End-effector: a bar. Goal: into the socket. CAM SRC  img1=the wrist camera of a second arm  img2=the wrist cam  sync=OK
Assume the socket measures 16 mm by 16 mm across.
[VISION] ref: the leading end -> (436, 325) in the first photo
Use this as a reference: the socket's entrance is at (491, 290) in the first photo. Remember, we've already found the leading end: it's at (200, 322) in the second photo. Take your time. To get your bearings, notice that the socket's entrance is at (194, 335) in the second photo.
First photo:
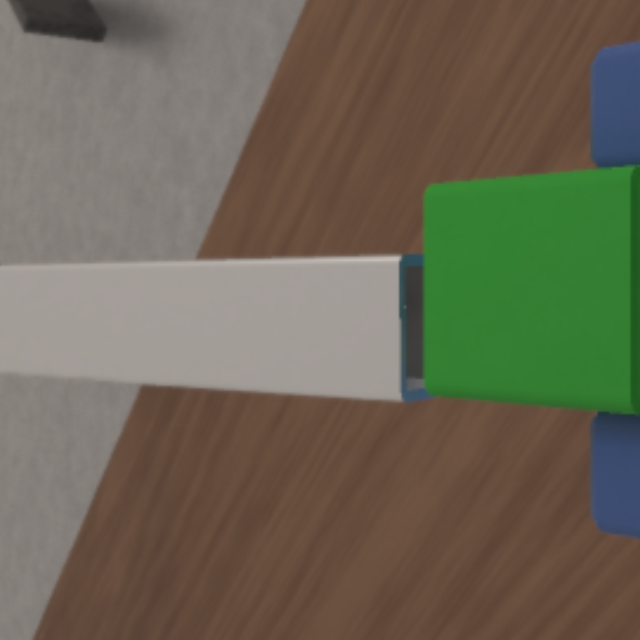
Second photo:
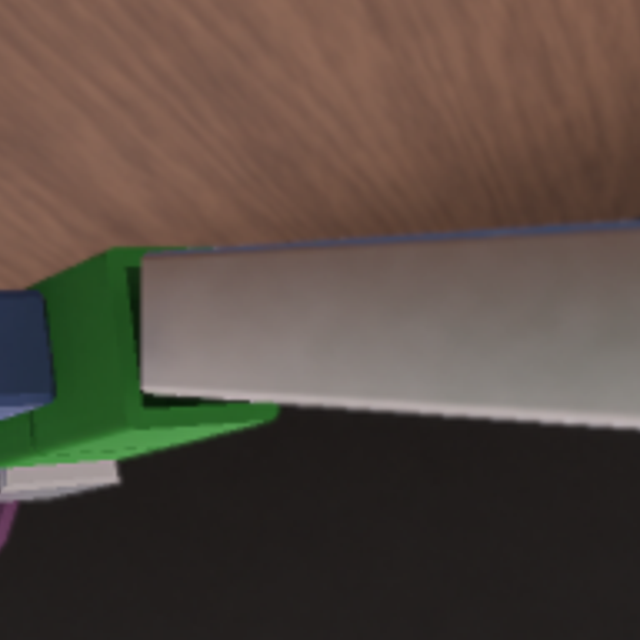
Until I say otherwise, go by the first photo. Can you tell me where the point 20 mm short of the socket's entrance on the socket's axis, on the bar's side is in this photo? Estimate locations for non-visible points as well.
(344, 290)

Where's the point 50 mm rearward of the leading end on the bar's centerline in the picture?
(95, 319)

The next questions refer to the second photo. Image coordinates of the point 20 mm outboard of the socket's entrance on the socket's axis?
(299, 298)

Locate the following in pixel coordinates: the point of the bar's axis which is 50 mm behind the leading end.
(535, 323)

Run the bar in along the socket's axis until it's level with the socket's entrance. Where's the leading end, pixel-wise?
(166, 335)

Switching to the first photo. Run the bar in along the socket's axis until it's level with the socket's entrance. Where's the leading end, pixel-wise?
(492, 327)

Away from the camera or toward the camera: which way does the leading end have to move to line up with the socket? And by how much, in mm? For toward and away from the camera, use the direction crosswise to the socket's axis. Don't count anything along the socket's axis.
Toward, 0.2 mm

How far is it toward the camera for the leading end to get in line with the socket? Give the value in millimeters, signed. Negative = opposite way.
0.2

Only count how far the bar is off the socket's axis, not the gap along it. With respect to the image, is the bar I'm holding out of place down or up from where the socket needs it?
down

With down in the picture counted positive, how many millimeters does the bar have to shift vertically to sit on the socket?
-3.8 mm

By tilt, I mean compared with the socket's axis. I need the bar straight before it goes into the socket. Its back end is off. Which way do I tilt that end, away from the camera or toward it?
Away from the camera.

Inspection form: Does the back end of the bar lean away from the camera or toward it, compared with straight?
The back end leans 11.2° toward the camera.
